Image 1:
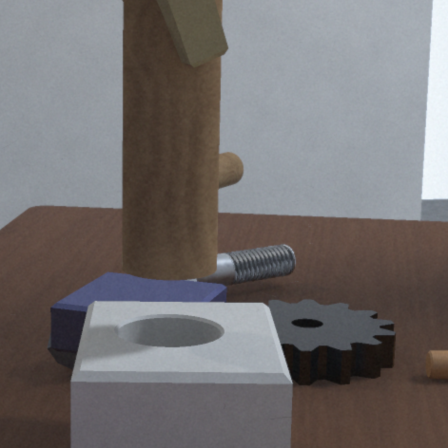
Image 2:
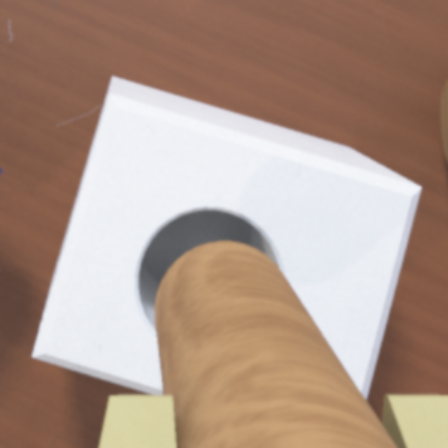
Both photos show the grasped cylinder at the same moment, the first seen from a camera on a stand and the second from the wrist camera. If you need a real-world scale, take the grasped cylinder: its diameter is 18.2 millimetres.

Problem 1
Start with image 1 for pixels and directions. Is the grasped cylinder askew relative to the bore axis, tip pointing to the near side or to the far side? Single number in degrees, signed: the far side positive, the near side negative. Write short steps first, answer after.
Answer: If it were straight, the grasped cylinder would be seen about 76° from end-on
It's seen about 76° from end-on
Its rear end leans 76 - 76 = 0°
Answer: 0

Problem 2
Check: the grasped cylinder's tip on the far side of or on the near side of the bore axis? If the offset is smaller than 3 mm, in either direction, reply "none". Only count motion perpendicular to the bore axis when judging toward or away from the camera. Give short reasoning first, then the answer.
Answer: Image 1: tip at (169, 268), bore at (169, 329)
Image 2: tip at (225, 314), bore at (210, 284)
Let g be the gap along the axis, d the offset away from image 1's camera, and s the offset to the right in image 1
s ≈ -0.1 mm
In image 1 it looks 11.8 mm out along the axis: 0.95 g + 0.3 d = 11.8
In image 2 it looks 0.6 mm across the axis (right is positive): -0.81 d + 0.59 s = 0.6
Solving: g = 12.7 mm, d = -0.8 mm
Answer: none
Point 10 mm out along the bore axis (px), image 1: (169, 280)
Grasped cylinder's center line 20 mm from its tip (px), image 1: (170, 165)
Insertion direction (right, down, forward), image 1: [-0.01, 0.98, 0.20]
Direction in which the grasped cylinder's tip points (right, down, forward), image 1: [-0.01, 0.98, 0.20]
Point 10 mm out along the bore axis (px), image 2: (217, 305)
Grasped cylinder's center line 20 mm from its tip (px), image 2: (245, 371)
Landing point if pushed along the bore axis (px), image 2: (215, 286)
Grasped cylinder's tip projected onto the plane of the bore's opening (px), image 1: (168, 331)

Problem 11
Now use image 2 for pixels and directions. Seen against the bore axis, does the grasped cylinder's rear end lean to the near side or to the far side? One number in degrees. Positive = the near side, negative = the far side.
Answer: 0

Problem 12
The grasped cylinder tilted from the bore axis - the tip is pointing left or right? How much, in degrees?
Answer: 0°
